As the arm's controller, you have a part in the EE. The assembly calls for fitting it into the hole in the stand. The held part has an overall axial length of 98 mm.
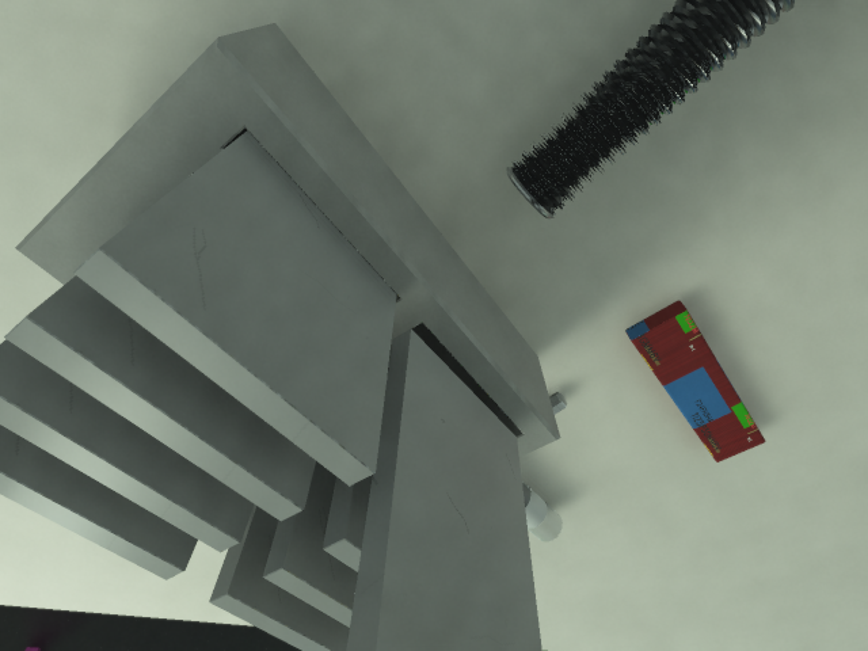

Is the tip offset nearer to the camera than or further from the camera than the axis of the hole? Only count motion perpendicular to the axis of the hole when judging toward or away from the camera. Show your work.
Tip at [459, 391], hole at [466, 389]
Gap along the axis ≈ 6.9 mm
Pushed straight in, it lands at [459, 376]
Its miss has a component of 13.3 px nearer to the camera
Scale that way ≈ 2.49 px/mm
Offset = 13.3 / 2.49 = 5.3 mm
Answer: nearer

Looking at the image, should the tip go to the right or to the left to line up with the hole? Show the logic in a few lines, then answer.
Tip at [459, 391], hole at [466, 389]
Gap along the axis ≈ 6.9 mm
Pushed straight in, it lands at [459, 376]
Its miss has a component of 6.6 px to the left
Scale that way ≈ 3.28 px/mm
Offset = 6.6 / 3.28 = 2.0 mm
Answer: right

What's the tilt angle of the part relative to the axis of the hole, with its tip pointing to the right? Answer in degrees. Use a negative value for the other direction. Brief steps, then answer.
Tip at [459, 391]
50 mm back along its center line: [461, 562]
If it were straight, that would be at [470, 553]
The difference has a component of 9.5 px to the left
At about 4.75 px/mm, that's 9.5 / 4.75 = 2.0 mm
Its rear end leans asin(2.0 / 50) = 2° that way, so its tip points to the right
Answer: +2

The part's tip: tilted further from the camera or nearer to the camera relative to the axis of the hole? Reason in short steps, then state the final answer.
Tip at [459, 391]
50 mm back along its center line: [461, 562]
If it were straight, that would be at [470, 553]
The difference has a component of 10.1 px further from the camera
At about 2.68 px/mm, that's 10.1 / 2.68 = 3.8 mm
Its rear end leans asin(3.8 / 50) = 4° that way, so its tip points nearer to the camera
Answer: nearer

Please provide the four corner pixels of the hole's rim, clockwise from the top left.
[401, 336], [422, 323], [523, 434], [503, 443]

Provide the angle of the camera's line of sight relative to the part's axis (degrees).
46 deg

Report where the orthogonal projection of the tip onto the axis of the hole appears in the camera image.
[467, 404]
